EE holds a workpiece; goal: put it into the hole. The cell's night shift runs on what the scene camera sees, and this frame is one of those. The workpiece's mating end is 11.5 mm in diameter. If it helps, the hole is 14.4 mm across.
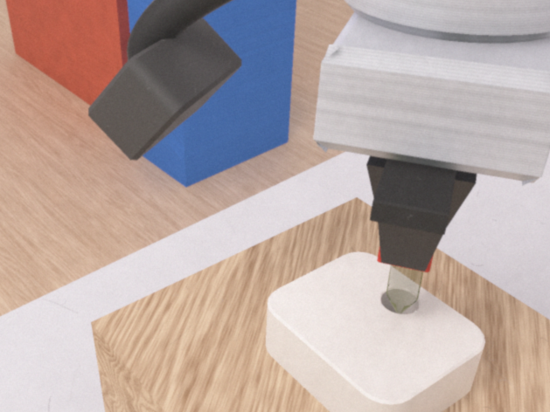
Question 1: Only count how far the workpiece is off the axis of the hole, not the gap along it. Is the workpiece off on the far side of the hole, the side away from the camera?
No
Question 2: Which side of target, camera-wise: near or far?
Near.
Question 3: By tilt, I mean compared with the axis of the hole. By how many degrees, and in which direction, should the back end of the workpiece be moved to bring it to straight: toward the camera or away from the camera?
10°, away from the camera
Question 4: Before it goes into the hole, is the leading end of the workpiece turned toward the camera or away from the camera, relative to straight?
away
